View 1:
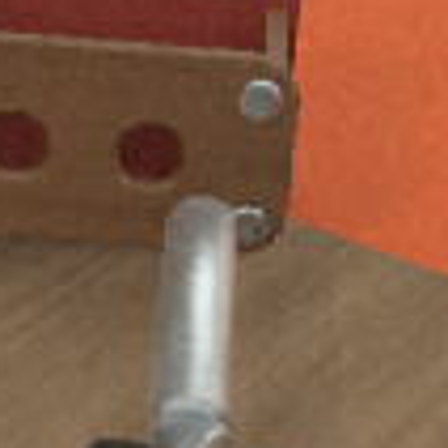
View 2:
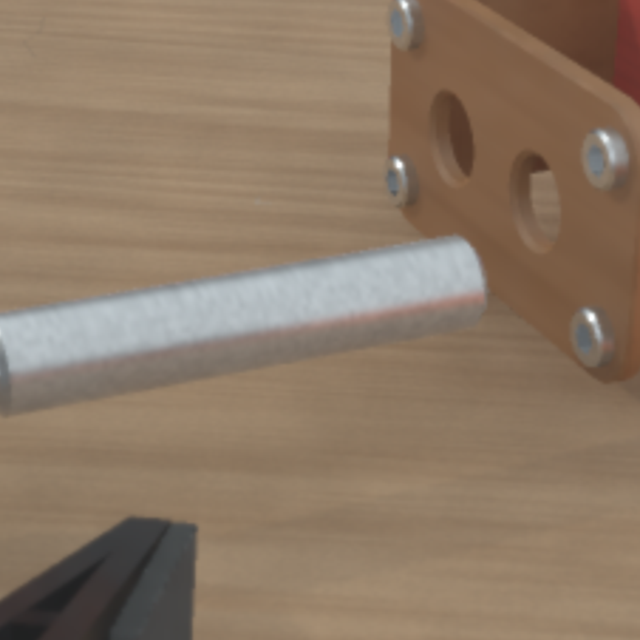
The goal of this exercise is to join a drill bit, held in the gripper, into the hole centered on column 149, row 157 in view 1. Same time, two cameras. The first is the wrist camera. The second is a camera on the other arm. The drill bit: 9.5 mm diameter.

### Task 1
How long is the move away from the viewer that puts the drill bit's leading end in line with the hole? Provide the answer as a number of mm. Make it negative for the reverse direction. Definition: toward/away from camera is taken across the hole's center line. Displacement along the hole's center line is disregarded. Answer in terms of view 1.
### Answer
-3.2
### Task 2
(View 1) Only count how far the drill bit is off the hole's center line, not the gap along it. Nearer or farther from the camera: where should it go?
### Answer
nearer
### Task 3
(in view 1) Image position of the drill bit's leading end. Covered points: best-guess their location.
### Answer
(202, 224)
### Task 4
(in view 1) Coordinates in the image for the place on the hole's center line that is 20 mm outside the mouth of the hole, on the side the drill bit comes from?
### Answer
(139, 225)
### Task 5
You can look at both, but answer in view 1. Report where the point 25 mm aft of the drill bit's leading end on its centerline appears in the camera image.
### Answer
(195, 320)
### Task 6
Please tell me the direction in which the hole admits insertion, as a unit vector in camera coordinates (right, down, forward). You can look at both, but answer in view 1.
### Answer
[0.06, -0.50, 0.86]
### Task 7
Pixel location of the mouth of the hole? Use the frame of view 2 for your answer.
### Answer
(534, 201)
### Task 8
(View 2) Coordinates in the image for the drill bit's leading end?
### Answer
(469, 280)
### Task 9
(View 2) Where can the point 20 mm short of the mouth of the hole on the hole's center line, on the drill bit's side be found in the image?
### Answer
(361, 231)
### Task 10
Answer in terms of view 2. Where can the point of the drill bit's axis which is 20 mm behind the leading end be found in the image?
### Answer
(286, 313)
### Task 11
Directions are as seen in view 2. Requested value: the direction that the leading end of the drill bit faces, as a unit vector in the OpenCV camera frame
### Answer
[0.88, -0.17, 0.44]
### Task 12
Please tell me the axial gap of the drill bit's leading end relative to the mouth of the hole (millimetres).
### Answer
11.7
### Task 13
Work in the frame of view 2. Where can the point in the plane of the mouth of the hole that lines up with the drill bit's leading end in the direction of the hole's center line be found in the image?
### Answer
(570, 262)
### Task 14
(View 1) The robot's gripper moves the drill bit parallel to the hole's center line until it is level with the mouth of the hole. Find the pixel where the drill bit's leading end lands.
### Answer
(205, 184)
